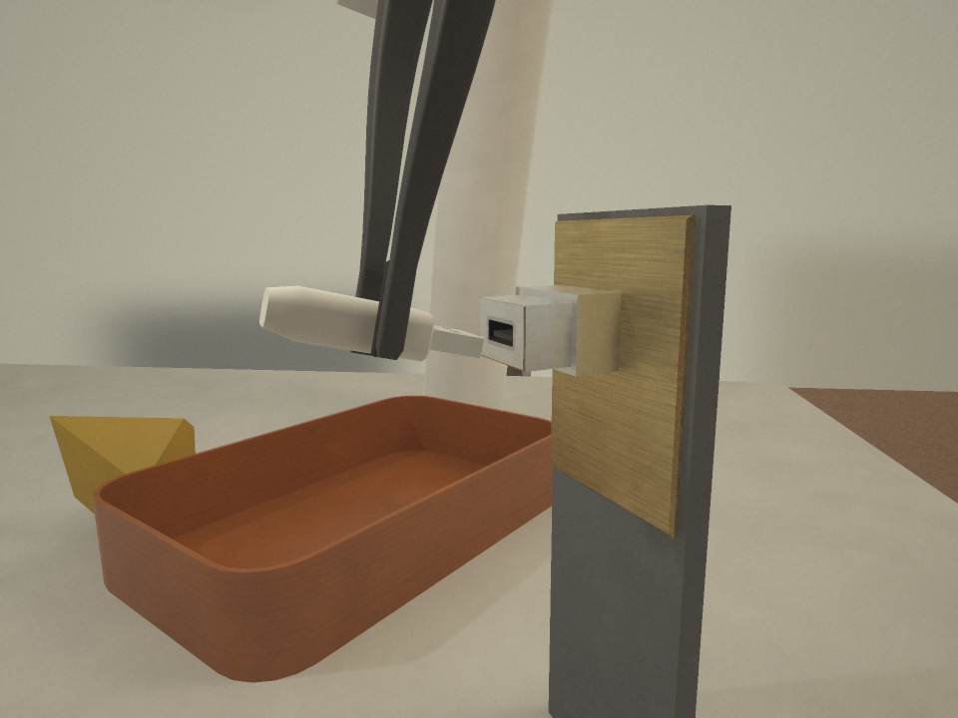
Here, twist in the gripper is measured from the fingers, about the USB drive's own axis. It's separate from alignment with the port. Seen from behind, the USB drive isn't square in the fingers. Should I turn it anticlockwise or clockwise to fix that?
anticlockwise
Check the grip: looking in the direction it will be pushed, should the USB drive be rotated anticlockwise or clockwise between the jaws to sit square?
It should be rotated anticlockwise between the jaws.
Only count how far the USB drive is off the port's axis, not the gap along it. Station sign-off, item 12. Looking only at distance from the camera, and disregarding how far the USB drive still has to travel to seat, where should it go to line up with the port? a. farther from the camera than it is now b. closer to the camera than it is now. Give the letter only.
a
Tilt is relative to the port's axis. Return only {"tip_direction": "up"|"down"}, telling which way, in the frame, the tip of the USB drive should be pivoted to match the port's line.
{"tip_direction": "up"}
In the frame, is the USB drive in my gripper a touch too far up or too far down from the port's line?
down
